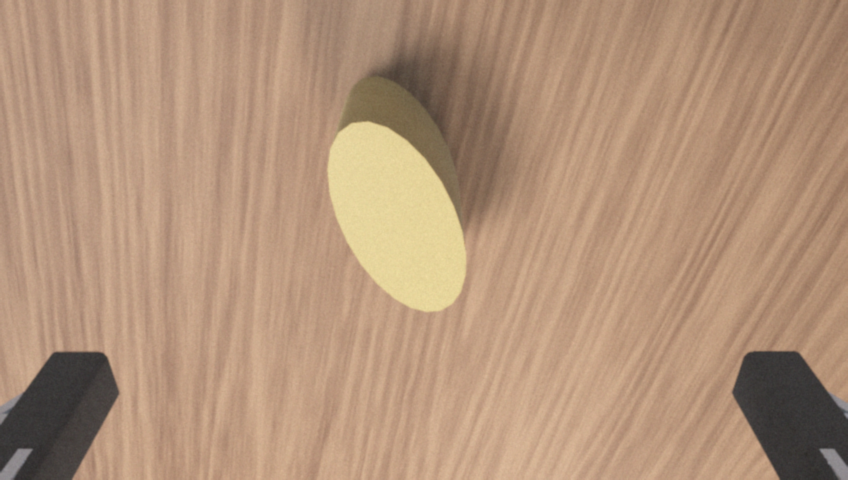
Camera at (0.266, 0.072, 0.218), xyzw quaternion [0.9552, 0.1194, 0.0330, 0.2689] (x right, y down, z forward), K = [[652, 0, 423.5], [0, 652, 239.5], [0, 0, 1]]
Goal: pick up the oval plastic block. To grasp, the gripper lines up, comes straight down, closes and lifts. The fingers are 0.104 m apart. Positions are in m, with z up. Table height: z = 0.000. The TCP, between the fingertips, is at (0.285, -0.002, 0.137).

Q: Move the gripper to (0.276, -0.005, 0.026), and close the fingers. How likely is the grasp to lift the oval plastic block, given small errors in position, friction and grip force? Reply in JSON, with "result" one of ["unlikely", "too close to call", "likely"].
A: {"result": "too close to call"}

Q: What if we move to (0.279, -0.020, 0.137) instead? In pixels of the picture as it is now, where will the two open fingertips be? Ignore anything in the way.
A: (83, 441) and (658, 441)

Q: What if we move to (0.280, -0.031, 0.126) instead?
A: (114, 433) and (624, 433)
